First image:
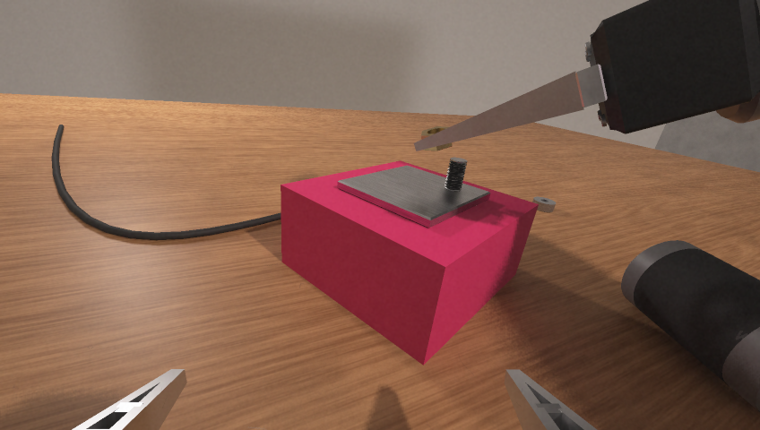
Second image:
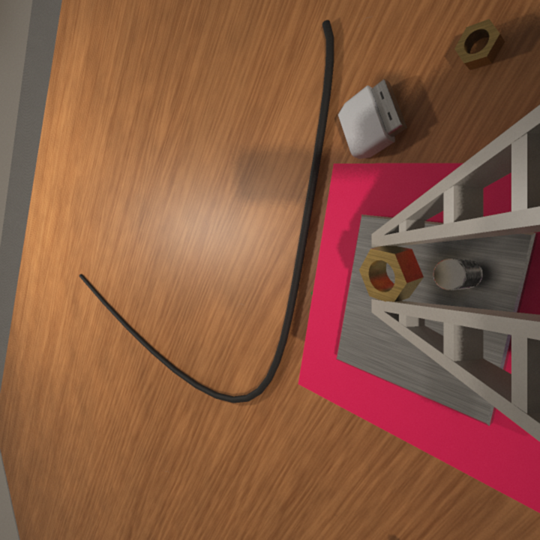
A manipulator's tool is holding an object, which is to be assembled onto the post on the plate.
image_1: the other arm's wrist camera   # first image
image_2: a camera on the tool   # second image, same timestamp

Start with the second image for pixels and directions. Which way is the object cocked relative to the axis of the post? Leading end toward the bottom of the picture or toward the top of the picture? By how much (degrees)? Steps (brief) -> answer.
Leading end at (399, 270)
10 mm back along its center line: (378, 277)
If it were straight, that would be at (383, 270)
The difference has a component of 7.0 px toward the bottom of the picture
At about 3.26 px/mm, that's 7.0 / 3.26 = 2.1 mm
Its tail end leans asin(2.1 / 10) = 12° that way, so its leading end points toward the top of the picture
So: up, 12°
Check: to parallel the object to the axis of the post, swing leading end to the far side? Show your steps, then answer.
Leading end at (399, 270)
10 mm back along its center line: (378, 277)
If it were straight, that would be at (383, 270)
The difference has a component of 6.5 px to the far side
At about 2.99 px/mm, that's 6.5 / 2.99 = 2.2 mm
Its tail end leans asin(2.2 / 10) = 13° that way, so its leading end points to the near side
So: yes
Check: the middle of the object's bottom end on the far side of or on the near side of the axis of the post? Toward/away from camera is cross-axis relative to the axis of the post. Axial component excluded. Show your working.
The second image: leading end at (399, 270), post at (448, 274)
The first image: leading end at (437, 145), post at (458, 159)
Let g be the gap along the axis, d the offset away from the second image's camera, and s the offset downward in the second image
s ≈ -1.2 mm
In the second image it looks 14.5 mm out along the axis: 0.33 g + 0.94 d + 0.01 s = 14.5
In the first image it looks 5.6 mm out along the axis: 0.98 g + 0.06 d - 0.21 s = 5.6
Solving: g = 4.6 mm, d = 13.8 mm
So: far side
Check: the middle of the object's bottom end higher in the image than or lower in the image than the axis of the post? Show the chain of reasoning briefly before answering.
Leading end at (399, 270), post at (448, 274)
Gap along the axis ≈ 4.7 mm
Pushed straight on, it lands at (405, 270)
Its miss has a component of 3.7 px toward the top of the picture
Scale that way ≈ 3.13 px/mm
Offset = 3.7 / 3.13 = 1.2 mm
So: higher
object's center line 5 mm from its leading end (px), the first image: (436, 137)
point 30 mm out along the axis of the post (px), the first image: (470, 102)
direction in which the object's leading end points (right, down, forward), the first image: [0.20, 0.86, 0.47]
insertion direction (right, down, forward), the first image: [-0.10, 0.90, 0.41]
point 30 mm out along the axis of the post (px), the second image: (404, 274)
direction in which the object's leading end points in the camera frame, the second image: [0.83, -0.21, 0.52]
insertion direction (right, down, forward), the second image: [0.71, 0.00, 0.71]
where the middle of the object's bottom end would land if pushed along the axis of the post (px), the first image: (436, 154)
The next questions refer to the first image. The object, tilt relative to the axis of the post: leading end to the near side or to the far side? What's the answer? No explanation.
far side
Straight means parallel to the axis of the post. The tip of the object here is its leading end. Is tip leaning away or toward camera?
away
